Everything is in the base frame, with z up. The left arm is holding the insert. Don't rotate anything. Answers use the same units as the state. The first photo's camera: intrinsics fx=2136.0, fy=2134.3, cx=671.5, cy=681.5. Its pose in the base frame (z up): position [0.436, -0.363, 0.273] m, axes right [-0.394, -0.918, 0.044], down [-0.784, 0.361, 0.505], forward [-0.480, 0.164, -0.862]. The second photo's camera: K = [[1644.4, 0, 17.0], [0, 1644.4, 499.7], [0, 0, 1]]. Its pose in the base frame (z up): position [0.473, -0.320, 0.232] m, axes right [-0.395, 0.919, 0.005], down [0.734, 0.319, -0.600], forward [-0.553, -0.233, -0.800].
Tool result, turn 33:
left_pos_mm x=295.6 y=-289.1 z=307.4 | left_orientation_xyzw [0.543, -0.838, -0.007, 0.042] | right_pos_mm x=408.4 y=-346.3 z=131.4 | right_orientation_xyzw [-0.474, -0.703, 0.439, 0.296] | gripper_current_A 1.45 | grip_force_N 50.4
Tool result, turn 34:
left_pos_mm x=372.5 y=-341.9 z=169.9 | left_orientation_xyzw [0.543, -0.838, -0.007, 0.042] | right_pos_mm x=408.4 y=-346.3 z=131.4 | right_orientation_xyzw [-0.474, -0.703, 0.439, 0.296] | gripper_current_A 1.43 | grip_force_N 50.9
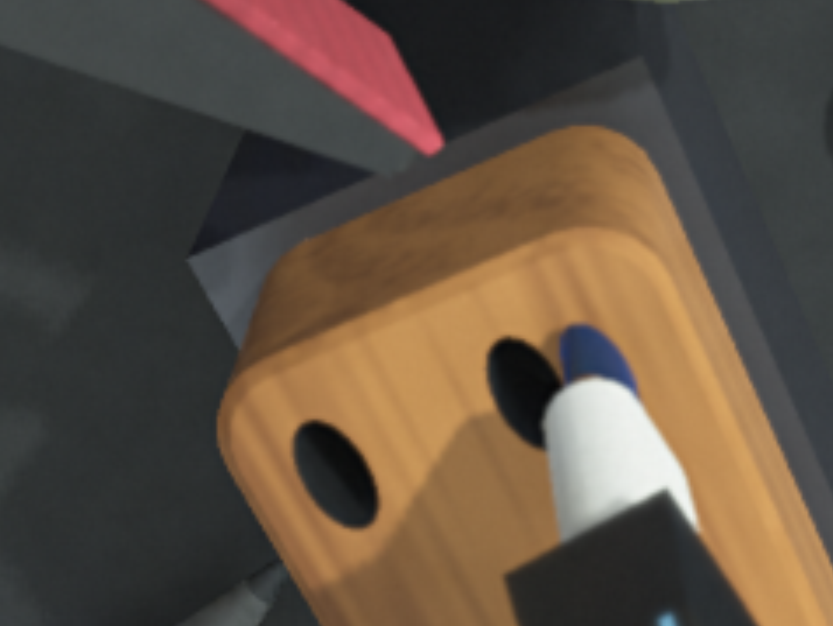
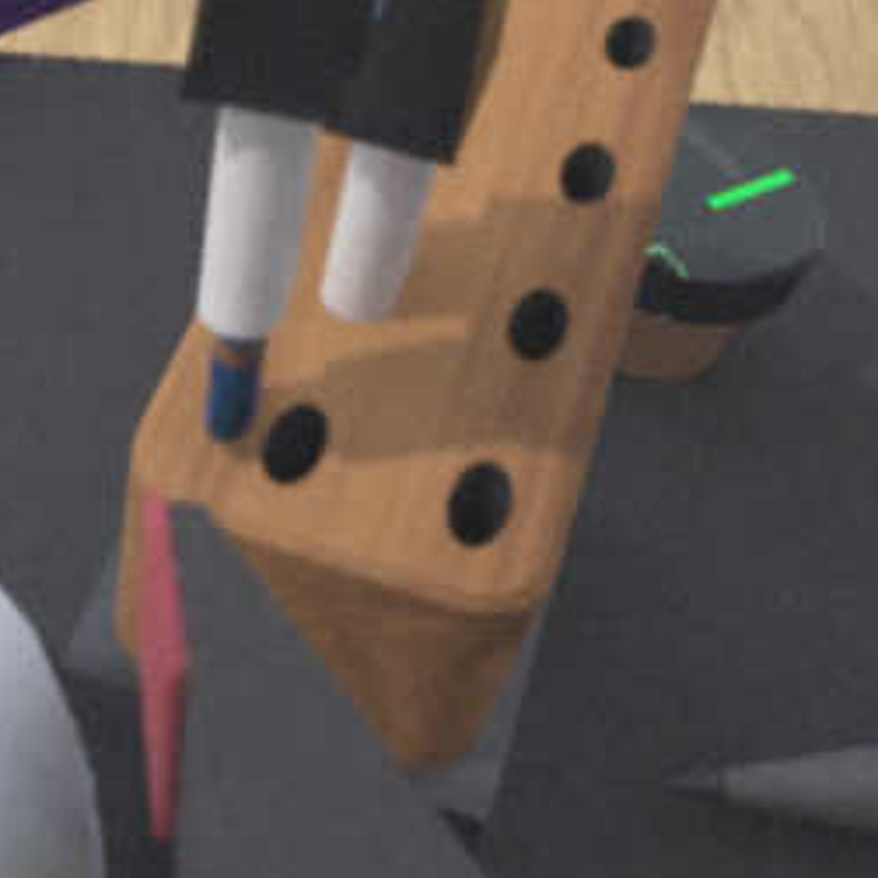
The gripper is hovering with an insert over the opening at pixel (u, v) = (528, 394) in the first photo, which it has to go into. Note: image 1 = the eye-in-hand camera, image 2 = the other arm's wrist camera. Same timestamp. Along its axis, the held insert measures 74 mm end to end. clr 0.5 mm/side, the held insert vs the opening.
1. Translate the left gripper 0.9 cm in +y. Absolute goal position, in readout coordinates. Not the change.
x=372.5 y=-332.9 z=169.9
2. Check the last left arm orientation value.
[0.543, -0.838, -0.007, 0.042]
